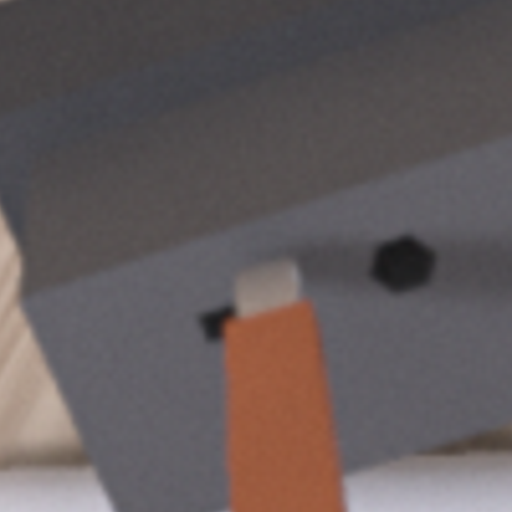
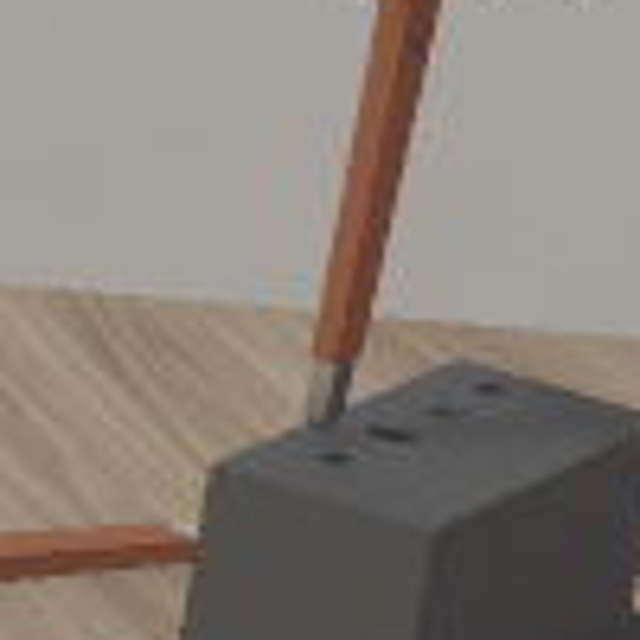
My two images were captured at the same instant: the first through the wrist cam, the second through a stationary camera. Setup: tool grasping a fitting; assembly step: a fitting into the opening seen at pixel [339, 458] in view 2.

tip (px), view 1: x=267, y=267
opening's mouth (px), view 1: x=232, y=321
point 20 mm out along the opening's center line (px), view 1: x=241, y=488
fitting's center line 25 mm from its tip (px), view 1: x=287, y=487
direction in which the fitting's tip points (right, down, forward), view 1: [-0.05, -0.36, 0.93]
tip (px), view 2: x=320, y=428
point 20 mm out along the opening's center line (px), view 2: x=375, y=259
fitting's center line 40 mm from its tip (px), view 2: x=403, y=35
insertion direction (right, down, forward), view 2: [-0.17, 0.98, 0.13]
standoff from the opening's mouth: 1.2 mm
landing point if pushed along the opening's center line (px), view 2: x=318, y=439
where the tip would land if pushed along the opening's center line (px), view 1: x=266, y=259
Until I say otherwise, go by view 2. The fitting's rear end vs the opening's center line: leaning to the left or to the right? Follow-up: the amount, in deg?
right, 2 degrees
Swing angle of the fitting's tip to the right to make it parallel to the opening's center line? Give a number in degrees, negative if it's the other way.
2
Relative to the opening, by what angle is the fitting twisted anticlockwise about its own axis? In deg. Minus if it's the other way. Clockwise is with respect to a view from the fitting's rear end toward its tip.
-3
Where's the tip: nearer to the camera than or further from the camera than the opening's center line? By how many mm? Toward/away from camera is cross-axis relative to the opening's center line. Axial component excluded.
further, 5.3 mm
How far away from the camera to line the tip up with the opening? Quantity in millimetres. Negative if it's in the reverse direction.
-5.3
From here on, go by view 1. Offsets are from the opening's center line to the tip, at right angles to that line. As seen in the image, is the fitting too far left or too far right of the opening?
Too far right
